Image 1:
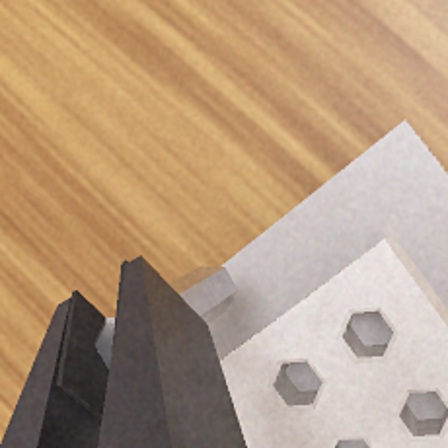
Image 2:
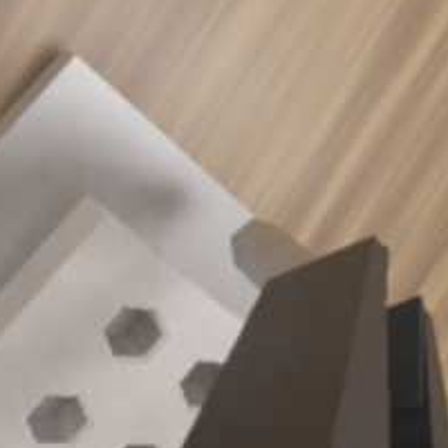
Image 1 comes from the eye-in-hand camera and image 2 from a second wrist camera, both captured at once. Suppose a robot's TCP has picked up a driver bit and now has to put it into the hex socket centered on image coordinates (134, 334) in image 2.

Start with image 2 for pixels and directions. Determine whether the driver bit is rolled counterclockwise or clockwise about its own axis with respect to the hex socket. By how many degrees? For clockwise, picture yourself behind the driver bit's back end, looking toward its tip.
Clockwise, 9°
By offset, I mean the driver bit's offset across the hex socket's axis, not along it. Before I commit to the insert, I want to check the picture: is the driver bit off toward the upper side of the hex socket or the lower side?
It's off toward the upper side in the picture.
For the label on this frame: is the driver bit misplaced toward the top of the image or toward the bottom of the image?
Top
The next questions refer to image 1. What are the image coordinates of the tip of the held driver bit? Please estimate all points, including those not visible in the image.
(214, 287)
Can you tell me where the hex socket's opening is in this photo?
(296, 385)
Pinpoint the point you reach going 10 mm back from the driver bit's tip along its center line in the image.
(196, 299)
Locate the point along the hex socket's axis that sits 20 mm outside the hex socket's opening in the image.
(271, 414)
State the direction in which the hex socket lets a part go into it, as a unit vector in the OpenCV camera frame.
[0.38, -0.18, 0.91]
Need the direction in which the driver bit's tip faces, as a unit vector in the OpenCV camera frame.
[0.39, -0.23, 0.89]
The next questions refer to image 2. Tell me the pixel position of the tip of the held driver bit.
(255, 244)
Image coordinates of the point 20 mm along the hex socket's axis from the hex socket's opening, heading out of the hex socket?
(168, 381)
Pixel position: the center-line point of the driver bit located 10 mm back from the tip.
(275, 262)
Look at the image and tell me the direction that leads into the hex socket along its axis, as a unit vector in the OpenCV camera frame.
[-0.48, -0.33, 0.81]
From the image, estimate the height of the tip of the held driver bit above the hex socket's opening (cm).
0.89 cm
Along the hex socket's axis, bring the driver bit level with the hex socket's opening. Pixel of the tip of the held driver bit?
(236, 229)
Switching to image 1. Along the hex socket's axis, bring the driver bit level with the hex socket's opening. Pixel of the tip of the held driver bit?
(228, 281)
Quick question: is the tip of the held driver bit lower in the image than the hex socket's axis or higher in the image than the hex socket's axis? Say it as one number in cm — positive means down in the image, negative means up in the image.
-2.06
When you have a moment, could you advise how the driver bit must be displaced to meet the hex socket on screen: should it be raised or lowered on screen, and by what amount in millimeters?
Lowered, 20.6 mm
